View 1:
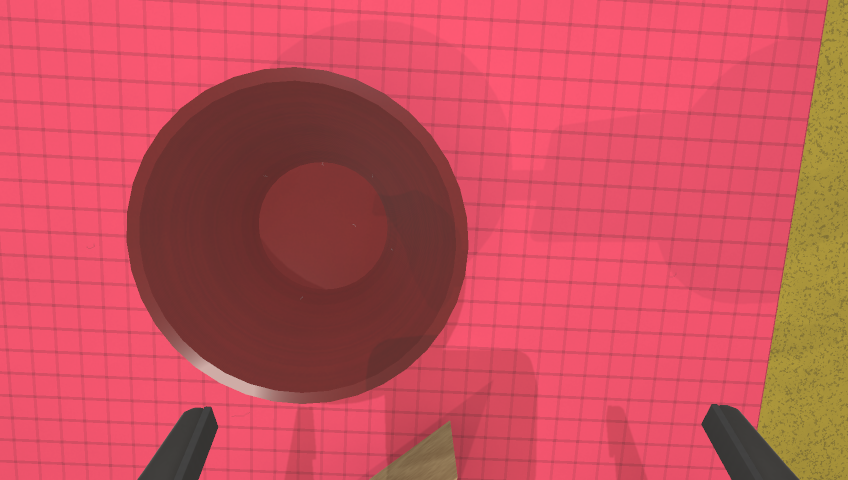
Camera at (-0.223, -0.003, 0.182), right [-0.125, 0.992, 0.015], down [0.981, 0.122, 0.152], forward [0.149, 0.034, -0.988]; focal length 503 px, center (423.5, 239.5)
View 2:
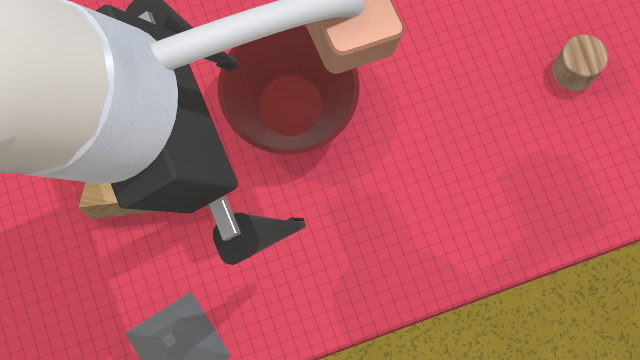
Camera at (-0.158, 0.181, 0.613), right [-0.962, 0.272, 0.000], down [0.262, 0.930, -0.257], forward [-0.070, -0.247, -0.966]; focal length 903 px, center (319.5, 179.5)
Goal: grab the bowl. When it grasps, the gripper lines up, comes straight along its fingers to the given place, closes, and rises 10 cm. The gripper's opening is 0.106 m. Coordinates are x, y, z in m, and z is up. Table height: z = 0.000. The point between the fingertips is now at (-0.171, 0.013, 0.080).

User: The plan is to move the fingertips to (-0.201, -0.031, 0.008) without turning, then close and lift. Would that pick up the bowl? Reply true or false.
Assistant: true

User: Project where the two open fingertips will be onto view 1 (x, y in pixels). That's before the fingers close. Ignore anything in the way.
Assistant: (174, 216) and (482, 216)

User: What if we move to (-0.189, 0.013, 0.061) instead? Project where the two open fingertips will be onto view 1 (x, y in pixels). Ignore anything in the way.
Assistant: (251, 308) and (675, 307)

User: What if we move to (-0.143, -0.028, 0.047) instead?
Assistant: (110, 432) and (480, 430)

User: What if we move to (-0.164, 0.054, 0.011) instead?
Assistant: (406, 350) and (701, 349)

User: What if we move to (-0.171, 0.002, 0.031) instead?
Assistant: (241, 332) and (580, 331)

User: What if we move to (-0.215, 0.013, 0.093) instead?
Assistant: (202, 219) and (798, 219)
